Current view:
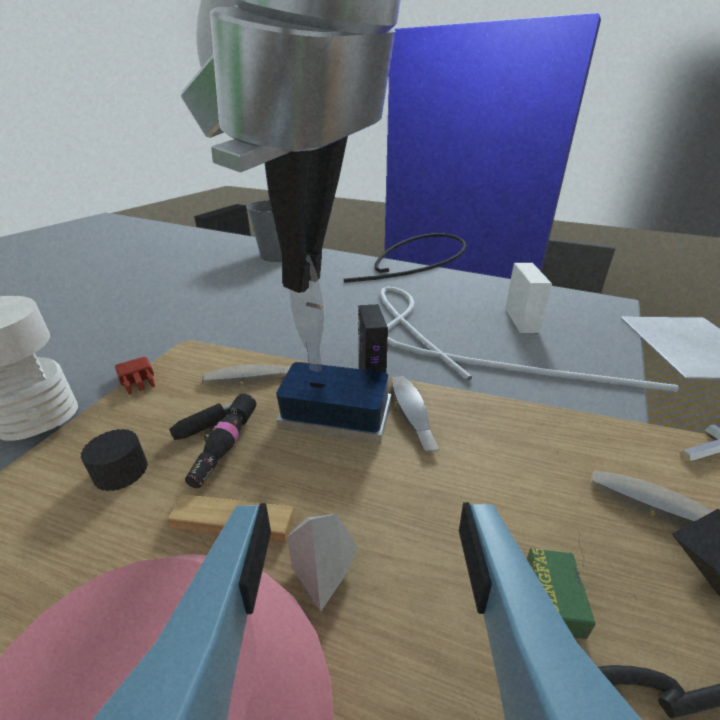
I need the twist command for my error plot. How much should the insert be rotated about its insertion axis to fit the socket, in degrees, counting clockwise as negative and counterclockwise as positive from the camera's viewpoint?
13°
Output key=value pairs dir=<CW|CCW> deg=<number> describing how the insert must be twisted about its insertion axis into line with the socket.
dir=CCW deg=13
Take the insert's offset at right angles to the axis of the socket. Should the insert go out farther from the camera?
No
